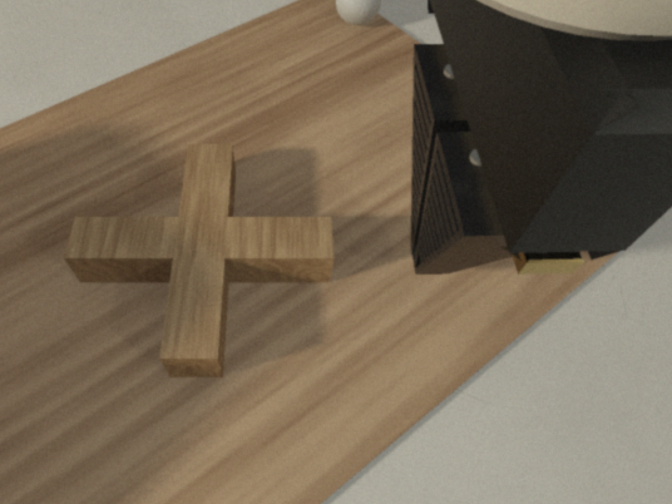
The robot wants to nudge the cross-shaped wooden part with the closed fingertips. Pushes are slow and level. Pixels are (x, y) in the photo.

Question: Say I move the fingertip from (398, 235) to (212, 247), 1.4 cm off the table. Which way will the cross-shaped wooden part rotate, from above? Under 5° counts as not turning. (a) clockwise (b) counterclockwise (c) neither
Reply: c
